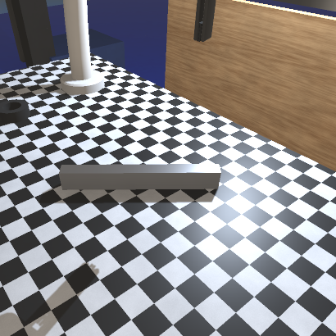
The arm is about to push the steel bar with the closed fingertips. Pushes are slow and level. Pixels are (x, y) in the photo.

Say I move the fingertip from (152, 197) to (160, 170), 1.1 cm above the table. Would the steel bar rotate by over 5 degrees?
Yes
